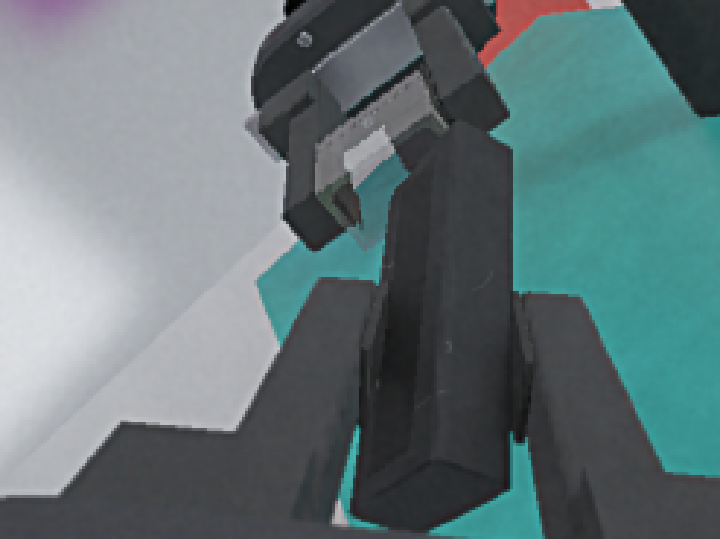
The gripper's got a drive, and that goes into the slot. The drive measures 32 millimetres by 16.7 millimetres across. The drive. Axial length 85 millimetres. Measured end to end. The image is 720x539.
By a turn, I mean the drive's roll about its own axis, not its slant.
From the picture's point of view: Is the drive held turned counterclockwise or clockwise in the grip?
Clockwise
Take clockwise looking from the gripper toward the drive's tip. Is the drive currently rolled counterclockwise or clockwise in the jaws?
Clockwise
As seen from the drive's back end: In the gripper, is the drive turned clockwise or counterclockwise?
Clockwise
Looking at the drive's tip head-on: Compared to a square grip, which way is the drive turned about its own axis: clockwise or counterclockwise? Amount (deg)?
Counterclockwise, 30 deg
